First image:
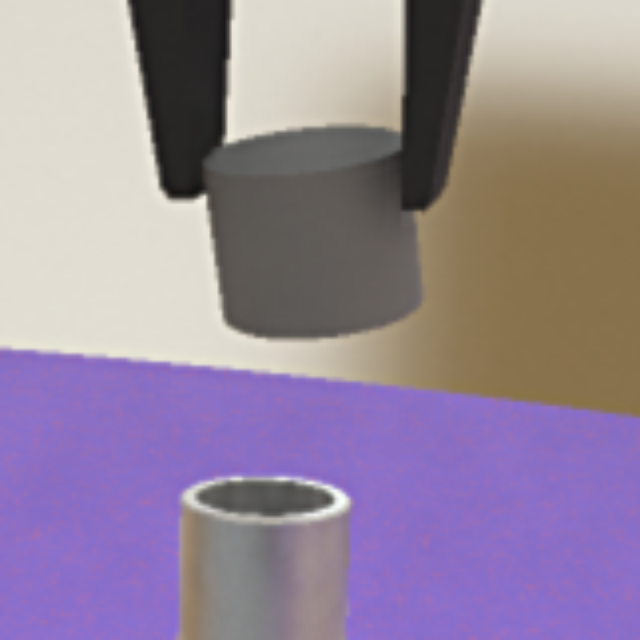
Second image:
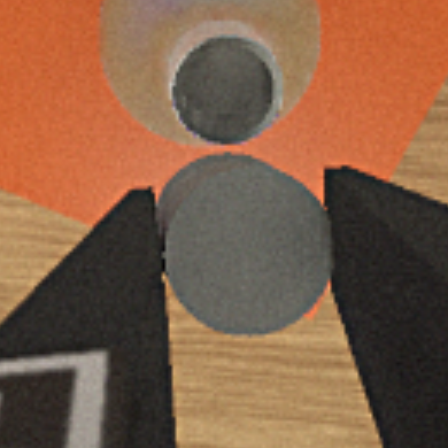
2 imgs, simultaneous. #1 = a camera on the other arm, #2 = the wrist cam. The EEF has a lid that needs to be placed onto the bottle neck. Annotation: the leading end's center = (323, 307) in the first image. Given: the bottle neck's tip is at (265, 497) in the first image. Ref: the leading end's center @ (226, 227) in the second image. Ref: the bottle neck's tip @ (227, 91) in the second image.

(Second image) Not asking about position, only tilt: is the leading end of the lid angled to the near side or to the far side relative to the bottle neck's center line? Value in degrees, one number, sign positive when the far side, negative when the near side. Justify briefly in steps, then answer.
Leading end at (226, 227)
10 mm back along its center line: (238, 240)
If it were straight, that would be at (231, 253)
The difference has a component of 9.9 px to the near side
At about 6.68 px/mm, that's 9.9 / 6.68 = 1.5 mm
Its back end leans asin(1.5 / 10) = 9° that way, so its leading end points to the far side
Final answer: 9
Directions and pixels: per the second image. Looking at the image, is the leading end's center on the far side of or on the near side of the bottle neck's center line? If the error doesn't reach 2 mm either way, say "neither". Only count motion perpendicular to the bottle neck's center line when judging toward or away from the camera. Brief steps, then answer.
The second image: leading end at (226, 227), bottle neck at (227, 91)
The first image: leading end at (323, 307), bottle neck at (265, 497)
Let g be the gap along the axis, d the offset away from the second image's camera, and s the offset to the right in the second image
s ≈ -5.6 mm
In the second image it looks 19.0 mm out along the axis: 0.24 g + 0.97 d + 0.07 s = 19.0
In the first image it looks 21.7 mm out along the axis: 0.97 g + 0.26 d + 0.01 s = 21.7
Solving: g = 18.3 mm, d = 15.5 mm
Final answer: far side
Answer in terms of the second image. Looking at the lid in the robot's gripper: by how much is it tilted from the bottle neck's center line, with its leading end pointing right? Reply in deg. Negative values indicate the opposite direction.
-8
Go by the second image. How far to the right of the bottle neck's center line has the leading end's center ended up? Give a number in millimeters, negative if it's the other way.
-5.6
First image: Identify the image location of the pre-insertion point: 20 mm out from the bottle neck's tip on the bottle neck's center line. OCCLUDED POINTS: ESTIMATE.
(269, 313)
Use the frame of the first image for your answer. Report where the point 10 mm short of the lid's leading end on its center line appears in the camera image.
(313, 223)
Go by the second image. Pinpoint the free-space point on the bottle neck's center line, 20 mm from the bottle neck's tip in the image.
(238, 123)
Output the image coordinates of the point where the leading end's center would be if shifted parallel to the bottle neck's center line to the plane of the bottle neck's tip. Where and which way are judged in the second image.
(217, 188)
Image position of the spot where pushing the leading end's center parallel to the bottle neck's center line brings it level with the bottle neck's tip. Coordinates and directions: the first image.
(318, 463)
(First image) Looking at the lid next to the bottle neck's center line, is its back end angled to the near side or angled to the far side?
near side
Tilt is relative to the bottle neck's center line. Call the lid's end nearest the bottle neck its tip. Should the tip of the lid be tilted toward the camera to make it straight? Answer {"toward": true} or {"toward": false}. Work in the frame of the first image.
{"toward": true}
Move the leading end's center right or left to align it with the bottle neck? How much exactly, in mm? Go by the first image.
5.7 mm left
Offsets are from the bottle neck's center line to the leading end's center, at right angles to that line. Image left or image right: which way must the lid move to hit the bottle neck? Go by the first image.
Image left
